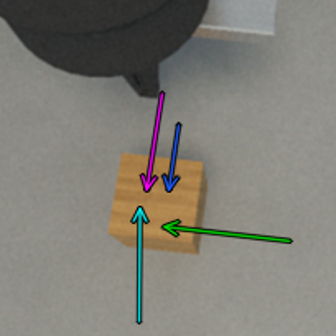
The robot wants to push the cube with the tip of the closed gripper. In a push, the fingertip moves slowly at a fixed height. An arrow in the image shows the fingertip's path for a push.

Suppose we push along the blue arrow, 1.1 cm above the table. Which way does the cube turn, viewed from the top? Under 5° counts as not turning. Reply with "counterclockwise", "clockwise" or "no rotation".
no rotation

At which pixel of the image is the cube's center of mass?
(162, 207)
